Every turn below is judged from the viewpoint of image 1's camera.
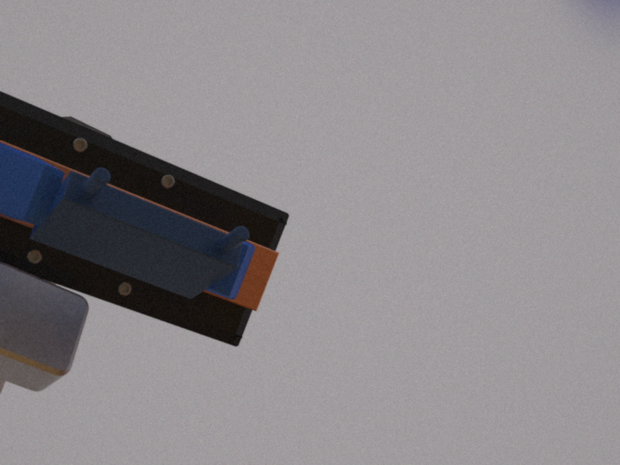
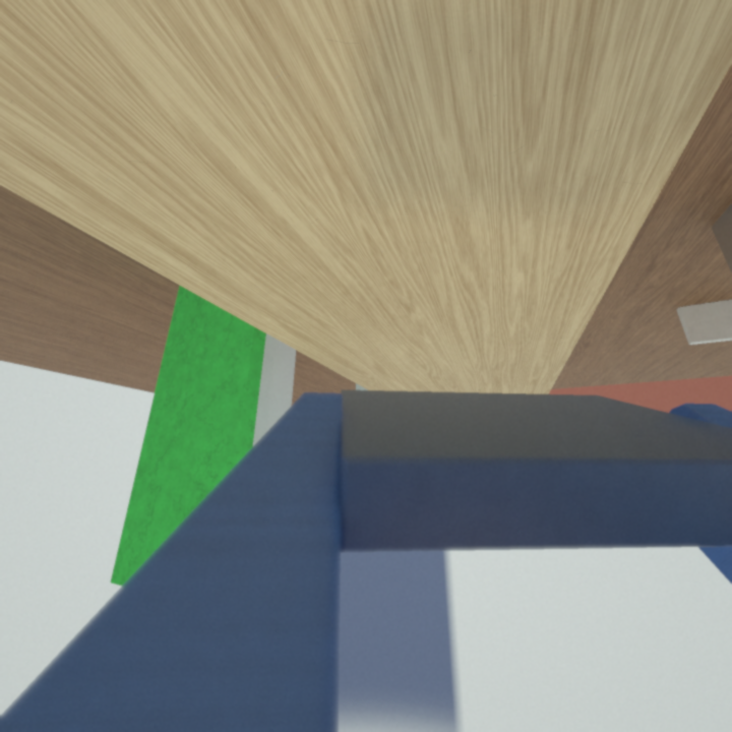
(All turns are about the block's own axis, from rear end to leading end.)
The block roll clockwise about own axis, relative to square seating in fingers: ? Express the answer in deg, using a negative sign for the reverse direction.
0.4

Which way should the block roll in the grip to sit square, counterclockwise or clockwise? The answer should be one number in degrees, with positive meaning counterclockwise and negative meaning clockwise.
0.4
